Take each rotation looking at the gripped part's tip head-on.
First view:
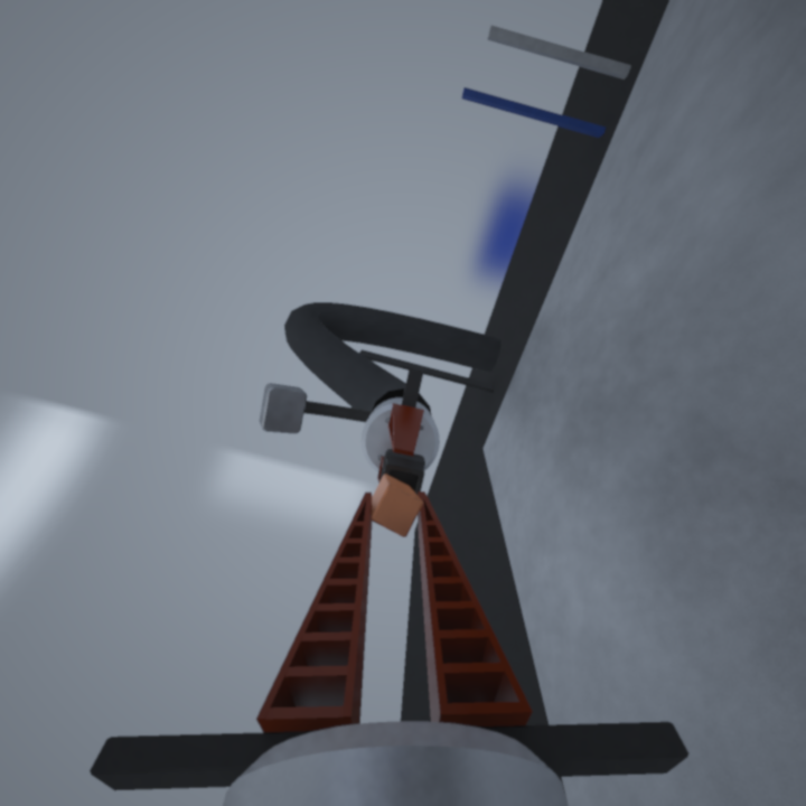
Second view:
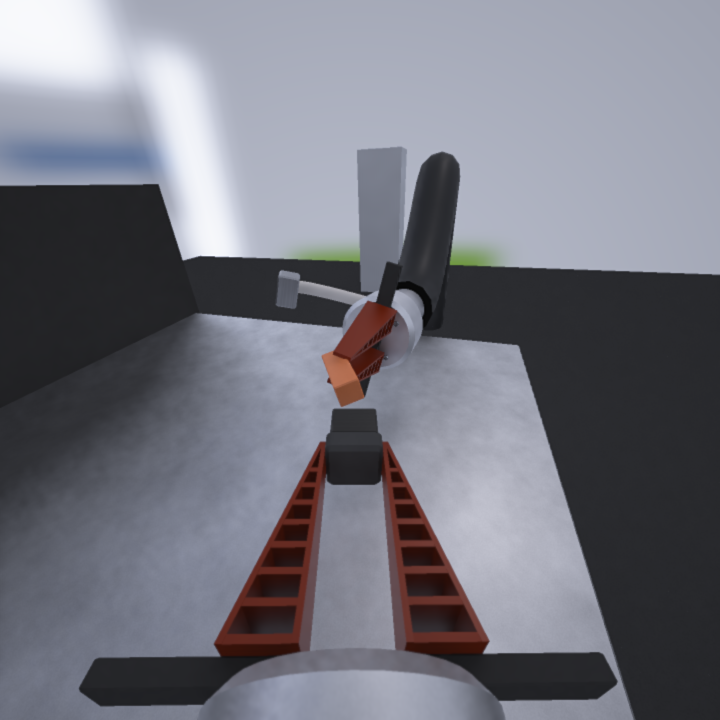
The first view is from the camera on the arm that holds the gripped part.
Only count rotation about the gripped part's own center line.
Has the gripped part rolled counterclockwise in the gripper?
Yes
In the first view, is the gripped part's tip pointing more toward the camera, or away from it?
Away
